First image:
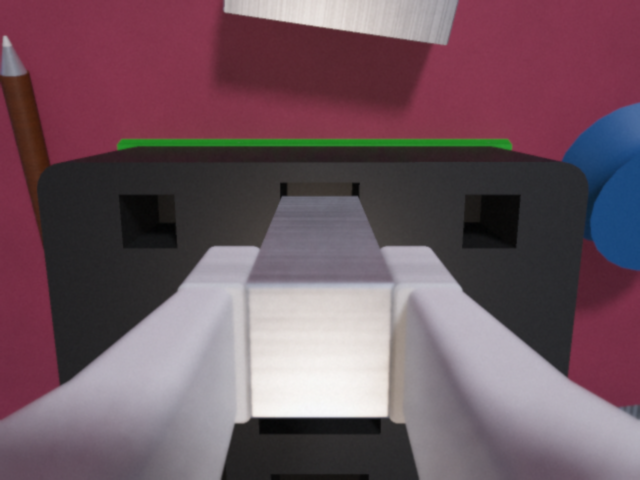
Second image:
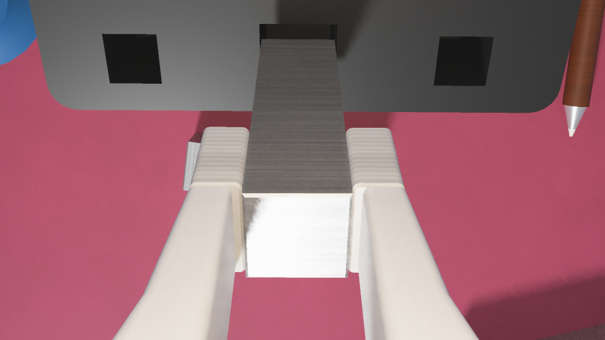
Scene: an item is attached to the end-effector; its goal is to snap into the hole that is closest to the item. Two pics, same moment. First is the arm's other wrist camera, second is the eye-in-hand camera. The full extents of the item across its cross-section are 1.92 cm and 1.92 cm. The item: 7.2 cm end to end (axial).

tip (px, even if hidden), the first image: x=319, y=233
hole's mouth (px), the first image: x=319, y=221
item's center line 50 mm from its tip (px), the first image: x=319, y=297
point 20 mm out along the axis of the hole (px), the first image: x=319, y=238
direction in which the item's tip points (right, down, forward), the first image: [0.00, -0.23, 0.97]
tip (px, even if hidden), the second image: x=297, y=72
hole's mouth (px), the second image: x=298, y=60
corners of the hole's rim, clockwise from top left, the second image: x=259, y=23, x=337, y=24, x=334, y=95, x=261, y=94
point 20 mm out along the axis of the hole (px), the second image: x=297, y=91
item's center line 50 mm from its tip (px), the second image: x=297, y=171
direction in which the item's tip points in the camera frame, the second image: [0.00, -0.54, 0.84]
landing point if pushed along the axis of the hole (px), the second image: x=298, y=57
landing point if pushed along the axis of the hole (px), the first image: x=319, y=225
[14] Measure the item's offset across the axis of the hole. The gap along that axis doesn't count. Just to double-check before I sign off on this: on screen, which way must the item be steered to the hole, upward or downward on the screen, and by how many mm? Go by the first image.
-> Upward, 0.9 mm
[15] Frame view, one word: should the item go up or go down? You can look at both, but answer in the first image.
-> up
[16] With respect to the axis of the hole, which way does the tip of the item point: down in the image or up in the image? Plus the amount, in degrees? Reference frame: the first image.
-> 0 deg
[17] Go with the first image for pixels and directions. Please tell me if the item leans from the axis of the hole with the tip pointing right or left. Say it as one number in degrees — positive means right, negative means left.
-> 0
